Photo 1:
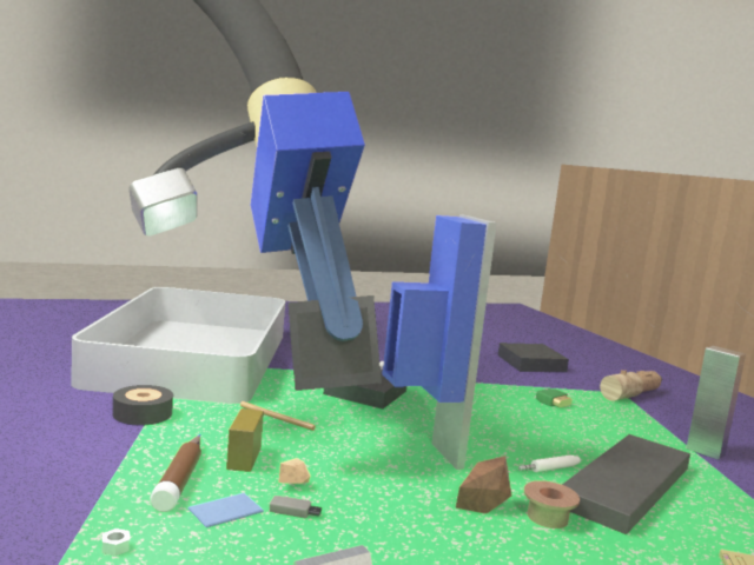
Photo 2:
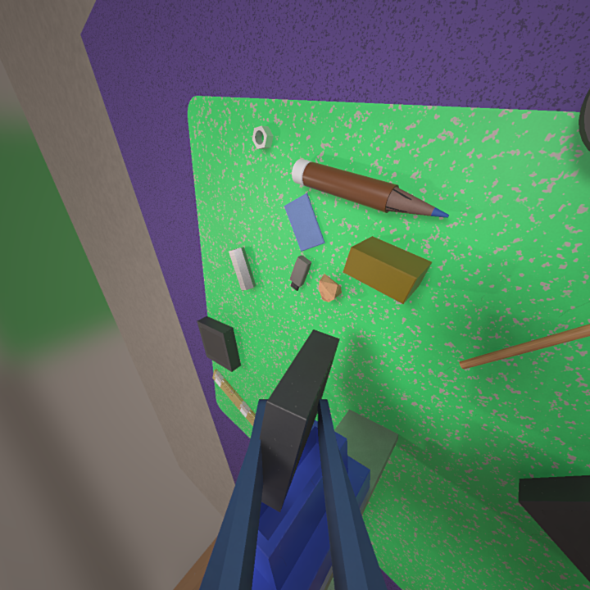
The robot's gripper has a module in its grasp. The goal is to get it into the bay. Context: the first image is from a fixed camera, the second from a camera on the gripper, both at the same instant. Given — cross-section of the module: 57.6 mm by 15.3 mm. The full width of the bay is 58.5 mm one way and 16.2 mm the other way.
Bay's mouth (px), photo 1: (392, 333)
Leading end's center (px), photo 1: (376, 339)
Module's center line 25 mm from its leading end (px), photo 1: (339, 342)
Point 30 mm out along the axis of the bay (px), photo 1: (350, 333)
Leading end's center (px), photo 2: (288, 447)
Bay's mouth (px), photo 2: (295, 473)
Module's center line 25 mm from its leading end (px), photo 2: (297, 413)
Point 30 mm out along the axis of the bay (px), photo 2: (289, 433)
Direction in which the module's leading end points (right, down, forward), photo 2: [-0.18, 0.90, 0.40]
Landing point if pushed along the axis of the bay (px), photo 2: (291, 463)
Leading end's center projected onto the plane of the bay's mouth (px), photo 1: (395, 339)

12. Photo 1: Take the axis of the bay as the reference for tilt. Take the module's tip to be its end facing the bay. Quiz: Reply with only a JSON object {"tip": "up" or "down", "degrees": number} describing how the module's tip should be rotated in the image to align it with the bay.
{"tip": "down", "degrees": 5.5}

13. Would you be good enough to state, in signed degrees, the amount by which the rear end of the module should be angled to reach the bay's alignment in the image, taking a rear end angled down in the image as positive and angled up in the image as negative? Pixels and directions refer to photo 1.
-5.5°

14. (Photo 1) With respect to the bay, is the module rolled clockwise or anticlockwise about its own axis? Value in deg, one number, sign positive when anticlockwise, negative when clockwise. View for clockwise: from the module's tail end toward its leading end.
18.2

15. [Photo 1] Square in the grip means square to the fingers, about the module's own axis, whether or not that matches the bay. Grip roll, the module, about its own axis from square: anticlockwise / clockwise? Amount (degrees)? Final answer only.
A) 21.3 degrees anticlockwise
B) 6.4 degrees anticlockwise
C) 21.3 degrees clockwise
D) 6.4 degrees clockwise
C

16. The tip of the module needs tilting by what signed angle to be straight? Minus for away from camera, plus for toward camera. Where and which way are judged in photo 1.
-15.2°

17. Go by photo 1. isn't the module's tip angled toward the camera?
yes

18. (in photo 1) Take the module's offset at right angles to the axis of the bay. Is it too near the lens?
Yes

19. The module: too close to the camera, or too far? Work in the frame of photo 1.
Too close
